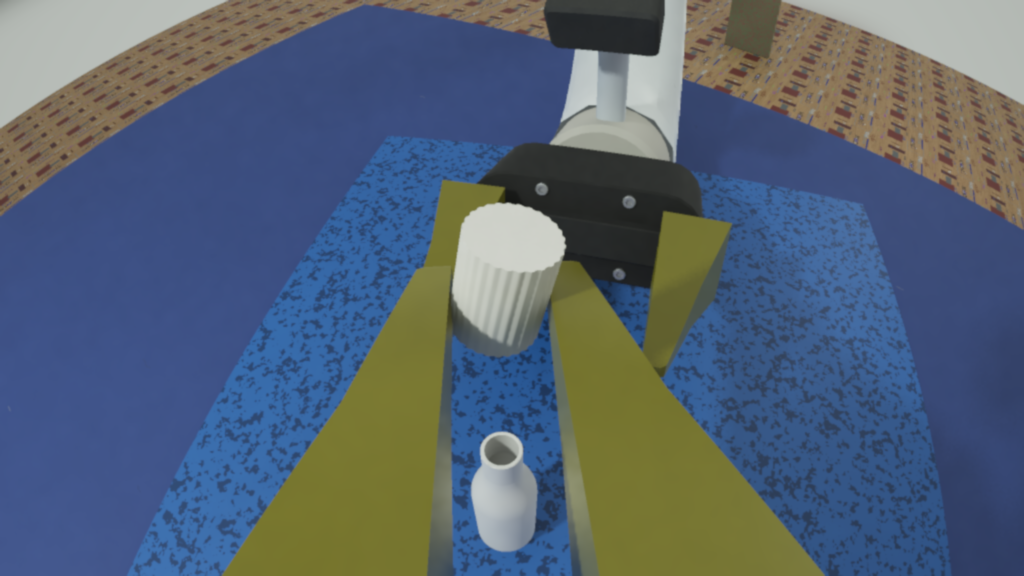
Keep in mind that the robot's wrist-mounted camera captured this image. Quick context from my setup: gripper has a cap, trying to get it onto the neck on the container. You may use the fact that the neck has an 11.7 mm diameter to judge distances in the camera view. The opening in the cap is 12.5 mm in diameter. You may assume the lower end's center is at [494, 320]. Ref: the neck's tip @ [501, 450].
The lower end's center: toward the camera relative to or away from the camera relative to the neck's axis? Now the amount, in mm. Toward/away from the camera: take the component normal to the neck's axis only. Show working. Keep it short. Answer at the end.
Lower end at [494, 320], neck at [501, 450]
Gap along the axis ≈ 52.8 mm
Pushed straight on, it lands at [501, 444]
Its miss has a component of 5.9 px away from the camera
Scale that way ≈ 3.2 px/mm
Offset = 5.9 / 3.2 = 1.8 mm
Final answer: Away, 1.8 mm

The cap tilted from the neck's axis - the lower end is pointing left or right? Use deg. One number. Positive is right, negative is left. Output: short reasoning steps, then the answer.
Lower end at [494, 320]
20 mm back along its center line: [511, 246]
If it were straight, that would be at [489, 246]
The difference has a component of 21.8 px right
At about 5.73 px/mm, that's 21.8 / 5.73 = 3.8 mm
Its top leans asin(3.8 / 20) = 11° that way, so its lower end points left
Final answer: -11
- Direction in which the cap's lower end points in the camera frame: [-0.17, 0.69, 0.71]
